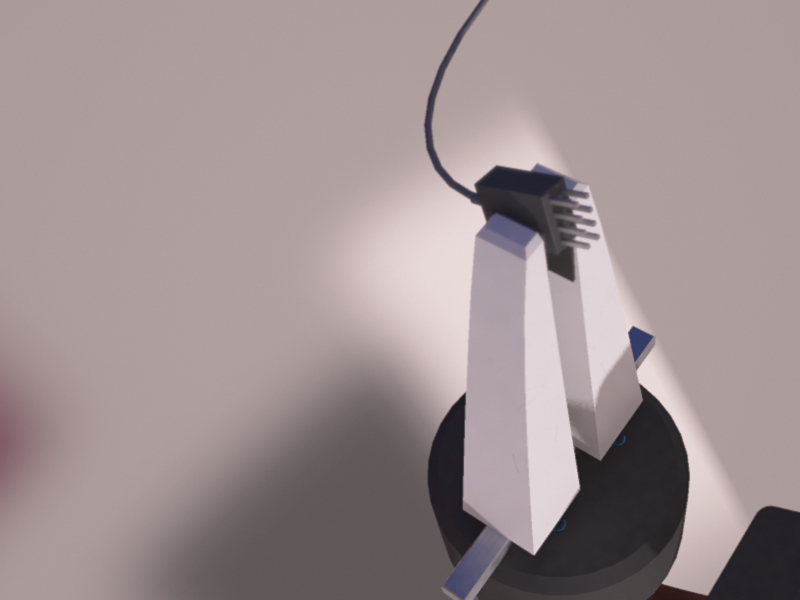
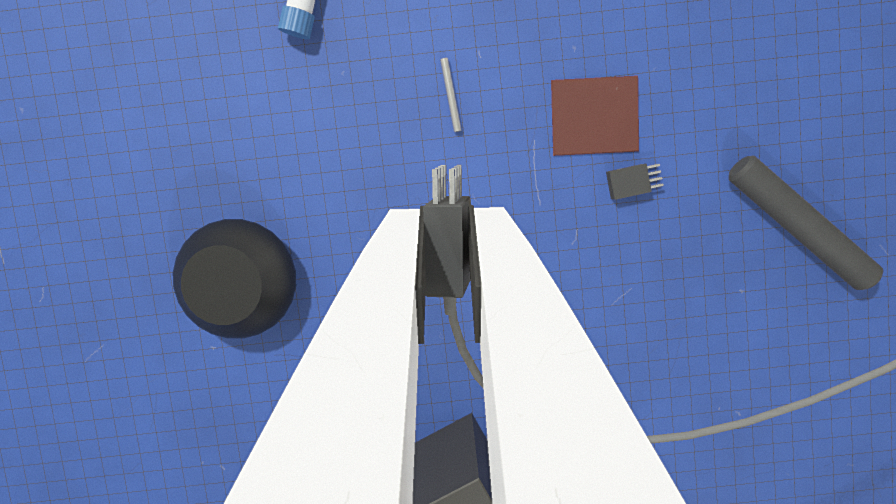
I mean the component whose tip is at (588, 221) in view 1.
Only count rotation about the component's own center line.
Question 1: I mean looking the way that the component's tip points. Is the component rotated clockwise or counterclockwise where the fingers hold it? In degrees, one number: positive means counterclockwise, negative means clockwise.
9
